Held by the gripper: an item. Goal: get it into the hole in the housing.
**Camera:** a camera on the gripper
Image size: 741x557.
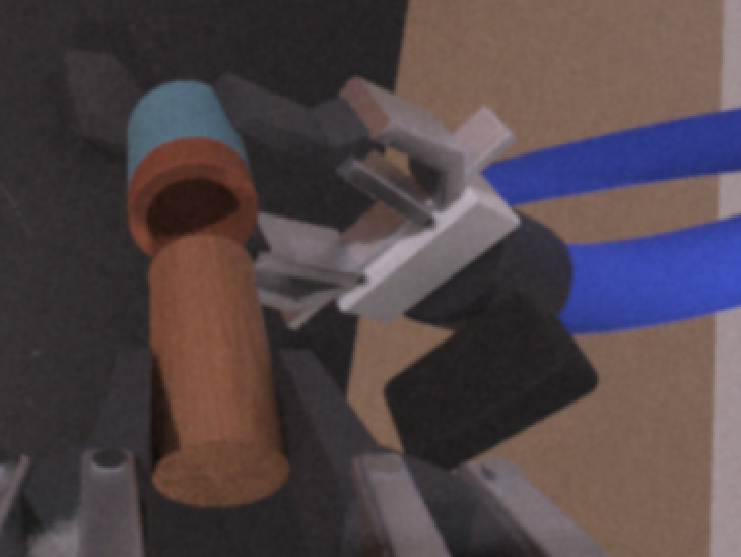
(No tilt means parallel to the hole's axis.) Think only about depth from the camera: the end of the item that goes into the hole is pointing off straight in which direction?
Toward the camera
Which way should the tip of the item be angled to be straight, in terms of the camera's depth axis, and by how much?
Away from the camera, 2°
